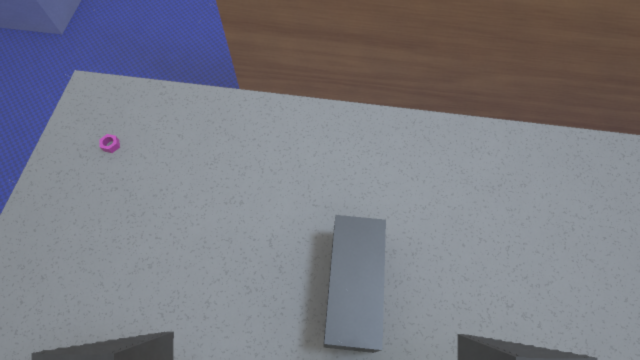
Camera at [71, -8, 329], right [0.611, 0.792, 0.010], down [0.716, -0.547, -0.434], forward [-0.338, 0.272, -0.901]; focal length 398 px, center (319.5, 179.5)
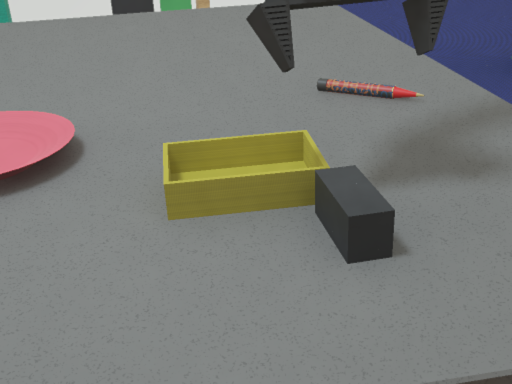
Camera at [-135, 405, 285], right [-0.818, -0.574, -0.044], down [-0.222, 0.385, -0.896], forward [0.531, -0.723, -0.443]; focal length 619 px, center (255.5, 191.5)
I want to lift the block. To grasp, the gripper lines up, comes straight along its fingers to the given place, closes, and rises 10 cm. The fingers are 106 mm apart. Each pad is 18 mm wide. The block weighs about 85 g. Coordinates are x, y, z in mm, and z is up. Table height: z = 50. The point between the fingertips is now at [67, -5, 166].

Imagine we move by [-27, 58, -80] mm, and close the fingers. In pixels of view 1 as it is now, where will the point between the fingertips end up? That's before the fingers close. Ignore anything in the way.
[363, 260]

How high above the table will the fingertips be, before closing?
36 mm

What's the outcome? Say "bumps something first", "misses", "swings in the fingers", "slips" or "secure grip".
secure grip
